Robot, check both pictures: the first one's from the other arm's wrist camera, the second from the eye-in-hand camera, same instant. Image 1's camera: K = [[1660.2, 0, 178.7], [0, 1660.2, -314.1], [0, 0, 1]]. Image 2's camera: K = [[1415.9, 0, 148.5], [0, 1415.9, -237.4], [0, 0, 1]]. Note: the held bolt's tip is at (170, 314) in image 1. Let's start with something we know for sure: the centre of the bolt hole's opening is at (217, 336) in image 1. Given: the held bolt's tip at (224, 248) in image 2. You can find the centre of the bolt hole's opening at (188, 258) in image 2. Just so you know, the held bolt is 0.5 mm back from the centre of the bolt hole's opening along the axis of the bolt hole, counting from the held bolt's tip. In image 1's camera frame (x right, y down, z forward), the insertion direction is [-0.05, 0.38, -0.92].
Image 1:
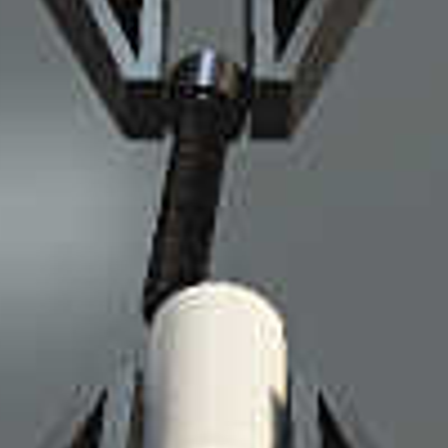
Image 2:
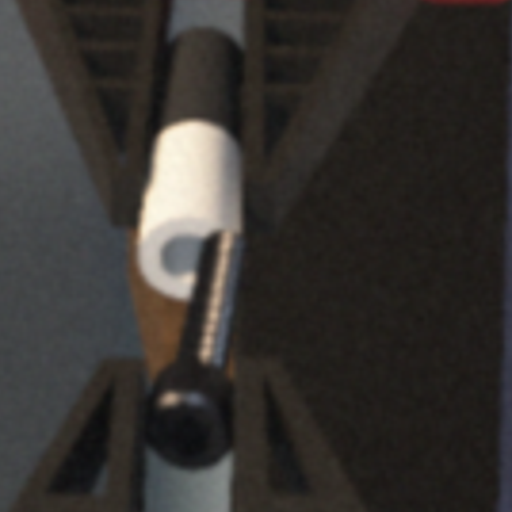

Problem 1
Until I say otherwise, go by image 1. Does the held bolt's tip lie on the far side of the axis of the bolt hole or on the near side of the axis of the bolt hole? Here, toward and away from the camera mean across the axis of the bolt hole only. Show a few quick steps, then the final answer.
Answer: Image 1: tip at (170, 314), bolt hole at (217, 336)
Image 2: tip at (224, 248), bolt hole at (188, 258)
Let g be the gap along the axis, d the offset away from image 1's camera, and s the offset to the right in image 1
s ≈ -4.6 mm
In image 1 it looks 1.7 mm out along the axis: 0.69 g - 0.72 d - 0.01 s = 1.7
In image 2 it looks -1.5 mm out along the axis: 0.63 g + 0.77 d + 0.1 s = -1.5
Solving: g = 0.5 mm, d = -1.8 mm
Answer: near side
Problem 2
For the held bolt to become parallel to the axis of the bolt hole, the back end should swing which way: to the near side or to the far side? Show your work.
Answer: Tip at (170, 314)
30 mm back along its center line: (207, 100)
If it were straight, that would be at (184, 119)
The difference has a component of 22.1 px to the near side
At about 7.43 px/mm, that's 22.1 / 7.43 = 3.0 mm
Its back end leans asin(3.0 / 30) = 6° that way, so its tip points to the far side
Answer: far side
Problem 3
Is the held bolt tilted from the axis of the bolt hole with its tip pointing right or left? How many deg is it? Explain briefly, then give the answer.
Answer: Tip at (170, 314)
30 mm back along its center line: (207, 100)
If it were straight, that would be at (184, 119)
The difference has a component of 21.7 px right
At about 8.97 px/mm, that's 21.7 / 8.97 = 2.4 mm
Its back end leans asin(2.4 / 30) = 5° that way, so its tip points left
Answer: left, 5°
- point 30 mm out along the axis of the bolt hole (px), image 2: (174, 448)
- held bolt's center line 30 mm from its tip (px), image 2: (191, 414)
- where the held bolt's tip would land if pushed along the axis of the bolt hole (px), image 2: (224, 246)
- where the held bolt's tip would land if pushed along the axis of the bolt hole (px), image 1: (169, 318)
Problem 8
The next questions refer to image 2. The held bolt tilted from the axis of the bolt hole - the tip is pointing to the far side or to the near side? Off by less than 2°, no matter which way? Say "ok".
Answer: far side
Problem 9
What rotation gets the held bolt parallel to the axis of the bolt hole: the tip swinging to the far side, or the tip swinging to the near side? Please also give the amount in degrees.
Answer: near side, 5°
